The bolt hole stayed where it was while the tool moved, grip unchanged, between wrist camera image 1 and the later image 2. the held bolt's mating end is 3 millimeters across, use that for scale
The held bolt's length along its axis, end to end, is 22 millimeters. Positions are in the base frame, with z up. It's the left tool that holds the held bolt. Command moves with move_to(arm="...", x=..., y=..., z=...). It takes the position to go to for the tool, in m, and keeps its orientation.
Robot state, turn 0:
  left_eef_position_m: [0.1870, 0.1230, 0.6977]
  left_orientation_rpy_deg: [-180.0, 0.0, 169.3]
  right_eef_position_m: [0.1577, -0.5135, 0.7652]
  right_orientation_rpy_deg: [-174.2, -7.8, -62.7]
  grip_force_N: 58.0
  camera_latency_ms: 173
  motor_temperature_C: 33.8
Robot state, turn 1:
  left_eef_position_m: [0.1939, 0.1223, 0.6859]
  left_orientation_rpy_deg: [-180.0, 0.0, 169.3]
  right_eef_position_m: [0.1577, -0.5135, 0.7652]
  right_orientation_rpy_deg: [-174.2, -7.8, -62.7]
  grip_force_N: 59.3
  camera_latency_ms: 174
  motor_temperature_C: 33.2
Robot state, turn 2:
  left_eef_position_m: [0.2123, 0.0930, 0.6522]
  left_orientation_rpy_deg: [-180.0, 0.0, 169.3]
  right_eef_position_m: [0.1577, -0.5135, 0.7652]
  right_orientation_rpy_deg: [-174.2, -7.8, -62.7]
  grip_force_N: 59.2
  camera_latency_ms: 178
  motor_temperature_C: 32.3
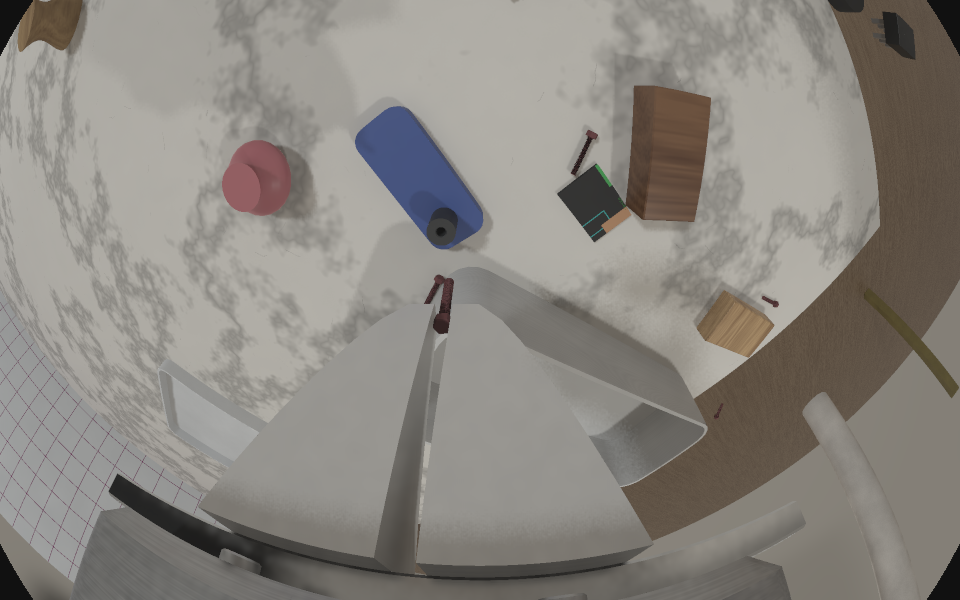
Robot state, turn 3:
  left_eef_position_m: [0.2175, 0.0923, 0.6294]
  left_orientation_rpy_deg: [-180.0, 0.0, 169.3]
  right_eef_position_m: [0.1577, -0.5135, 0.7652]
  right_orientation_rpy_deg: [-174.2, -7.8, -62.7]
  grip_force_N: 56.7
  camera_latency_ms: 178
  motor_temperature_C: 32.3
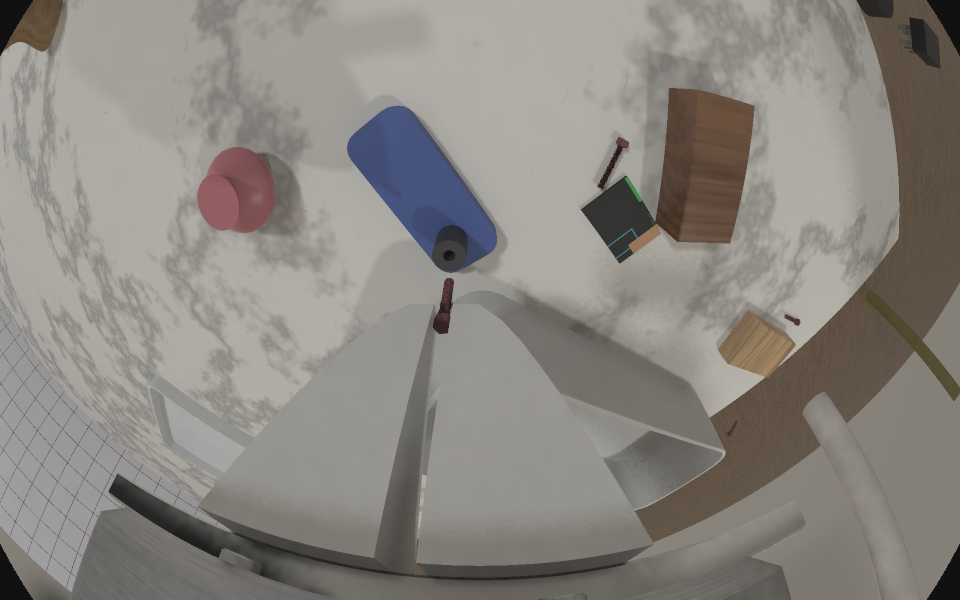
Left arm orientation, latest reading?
[-180.0, 0.0, 169.3]

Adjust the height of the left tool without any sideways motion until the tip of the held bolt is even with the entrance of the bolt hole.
move_to(arm="left", x=0.2175, y=0.0923, z=0.6110)

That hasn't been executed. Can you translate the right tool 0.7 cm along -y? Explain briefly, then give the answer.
Now at [0.1577, -0.5135, 0.7652]
Move by [0.0000, -0.0070, 0.0000]
x: 0.1577 + 0.0000 = 0.1577
y: -0.5135 - 0.0070 = -0.5205
z: 0.7652 + 0.0000 = 0.7652
Final answer: move_to(arm="right", x=0.1577, y=-0.5205, z=0.7652)
